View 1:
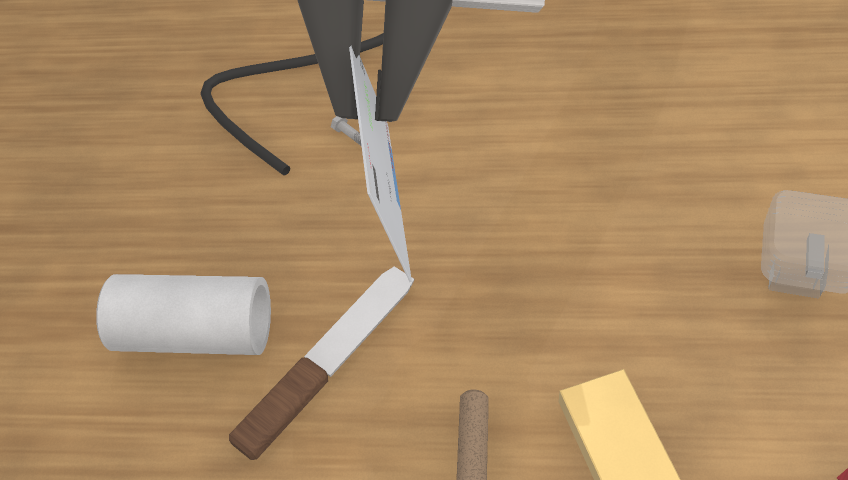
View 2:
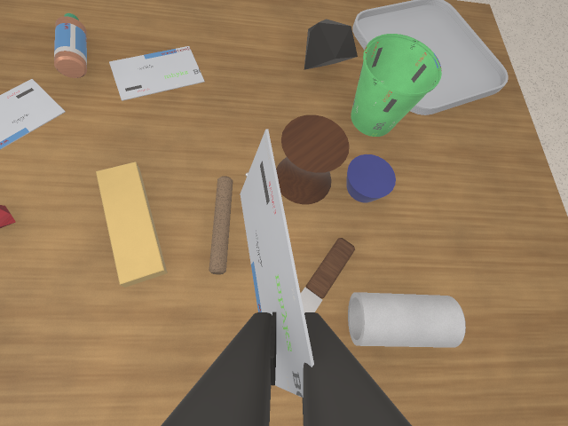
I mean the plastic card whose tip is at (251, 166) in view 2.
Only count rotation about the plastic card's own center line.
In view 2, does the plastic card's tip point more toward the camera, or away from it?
away

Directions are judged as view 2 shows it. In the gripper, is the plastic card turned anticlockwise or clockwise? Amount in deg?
17.3° clockwise

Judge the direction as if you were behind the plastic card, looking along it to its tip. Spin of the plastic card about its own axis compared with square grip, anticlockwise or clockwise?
clockwise

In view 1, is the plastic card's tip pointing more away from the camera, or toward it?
toward

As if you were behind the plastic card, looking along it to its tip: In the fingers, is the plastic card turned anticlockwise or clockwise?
clockwise

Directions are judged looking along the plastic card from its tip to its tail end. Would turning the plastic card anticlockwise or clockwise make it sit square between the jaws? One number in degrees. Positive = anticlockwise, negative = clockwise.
-17.3
